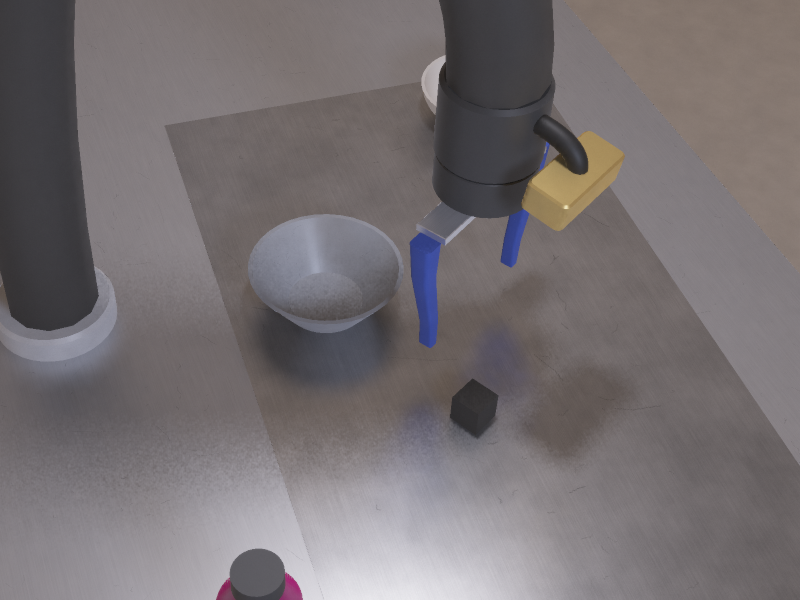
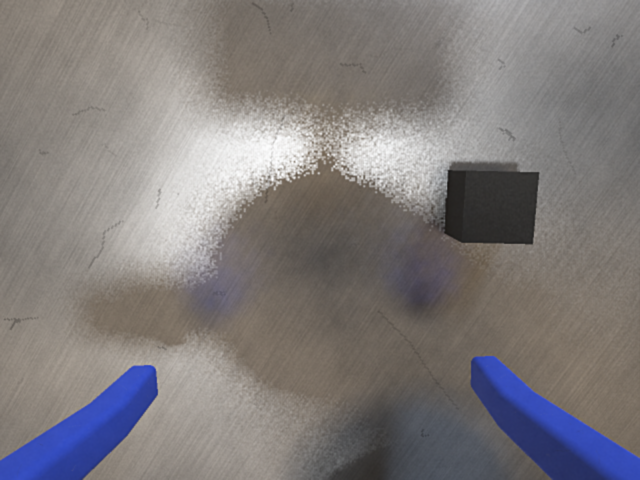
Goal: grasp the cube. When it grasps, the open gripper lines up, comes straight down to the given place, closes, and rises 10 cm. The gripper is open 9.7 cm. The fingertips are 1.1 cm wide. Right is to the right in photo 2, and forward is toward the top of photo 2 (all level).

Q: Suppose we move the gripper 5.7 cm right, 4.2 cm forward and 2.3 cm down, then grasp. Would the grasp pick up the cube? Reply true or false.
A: true

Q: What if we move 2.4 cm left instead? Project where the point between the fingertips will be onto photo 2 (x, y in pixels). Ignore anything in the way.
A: (236, 377)

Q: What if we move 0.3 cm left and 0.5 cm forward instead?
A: (304, 363)

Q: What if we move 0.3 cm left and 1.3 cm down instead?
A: (304, 361)

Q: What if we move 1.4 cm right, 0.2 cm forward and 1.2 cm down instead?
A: (357, 357)

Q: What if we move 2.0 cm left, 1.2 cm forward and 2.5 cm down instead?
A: (260, 316)
